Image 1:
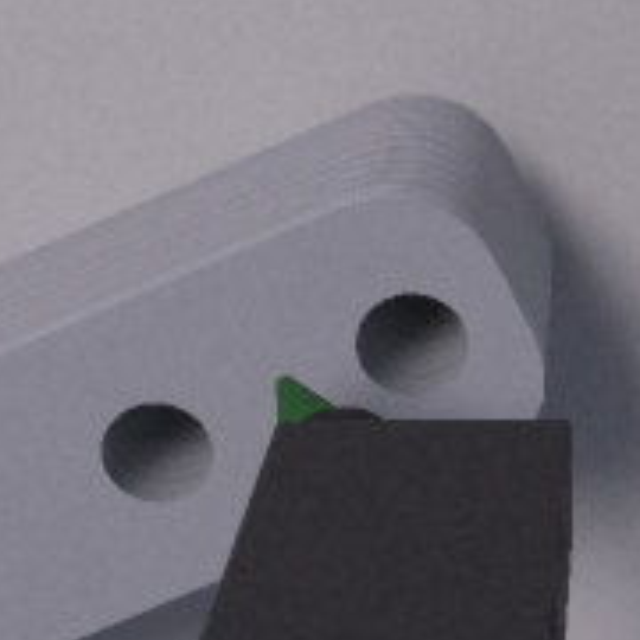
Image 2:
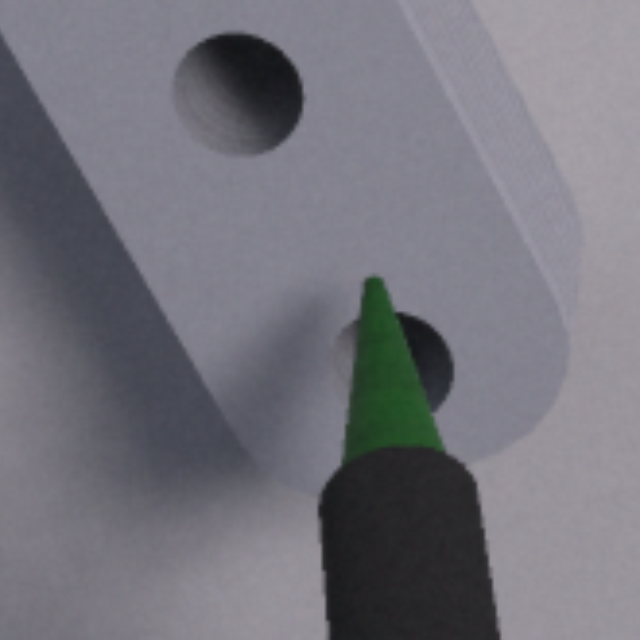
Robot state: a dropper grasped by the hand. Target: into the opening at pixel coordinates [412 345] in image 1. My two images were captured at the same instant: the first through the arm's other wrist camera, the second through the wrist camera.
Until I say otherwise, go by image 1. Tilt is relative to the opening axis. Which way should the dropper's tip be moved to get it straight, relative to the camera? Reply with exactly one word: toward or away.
toward

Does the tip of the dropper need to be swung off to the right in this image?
Yes.

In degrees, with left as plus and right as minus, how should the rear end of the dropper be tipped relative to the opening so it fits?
+14°

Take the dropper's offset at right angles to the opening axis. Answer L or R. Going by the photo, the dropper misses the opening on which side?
L

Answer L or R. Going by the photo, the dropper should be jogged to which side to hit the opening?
R
